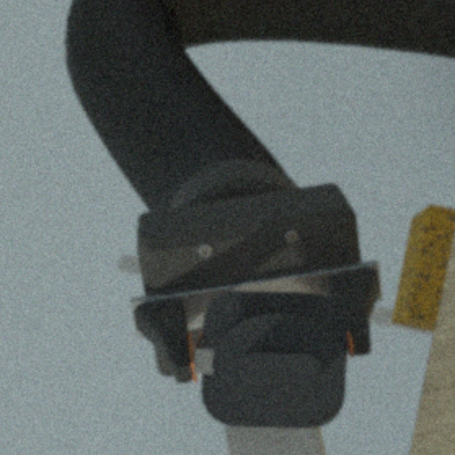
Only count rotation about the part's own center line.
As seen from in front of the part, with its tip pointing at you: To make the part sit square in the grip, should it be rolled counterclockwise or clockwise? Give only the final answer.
counterclockwise
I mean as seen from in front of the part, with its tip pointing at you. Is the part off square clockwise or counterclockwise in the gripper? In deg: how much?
10.3° clockwise
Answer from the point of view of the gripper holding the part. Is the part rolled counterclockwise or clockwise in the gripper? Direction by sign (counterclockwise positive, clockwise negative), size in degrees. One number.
10.3
